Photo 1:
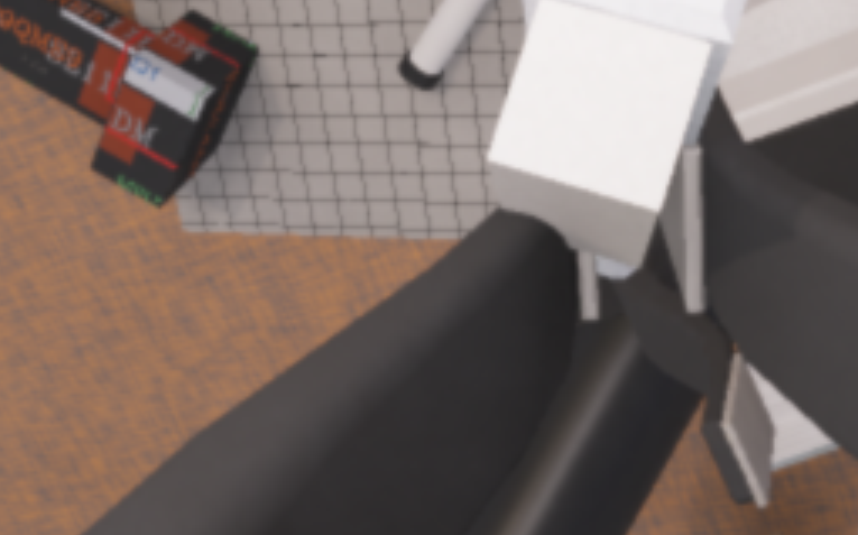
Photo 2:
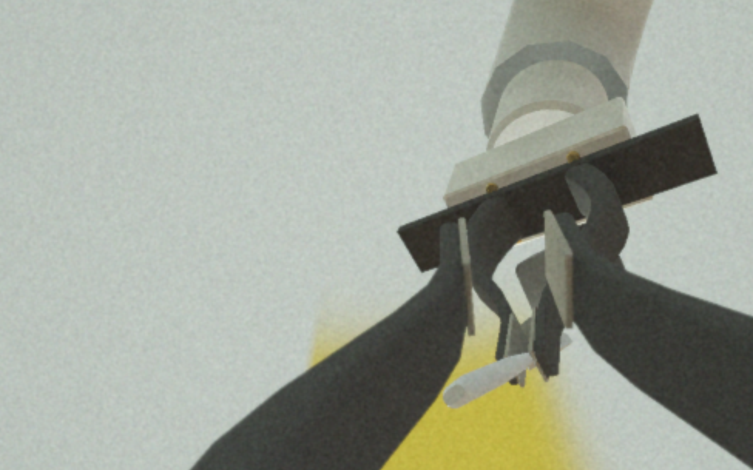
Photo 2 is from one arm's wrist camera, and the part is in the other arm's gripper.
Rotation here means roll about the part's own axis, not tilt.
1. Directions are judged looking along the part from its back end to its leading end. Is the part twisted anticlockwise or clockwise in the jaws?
clockwise
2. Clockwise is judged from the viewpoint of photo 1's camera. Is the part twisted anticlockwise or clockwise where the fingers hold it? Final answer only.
clockwise
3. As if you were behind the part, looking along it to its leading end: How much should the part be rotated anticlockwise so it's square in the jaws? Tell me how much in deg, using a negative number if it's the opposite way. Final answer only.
22
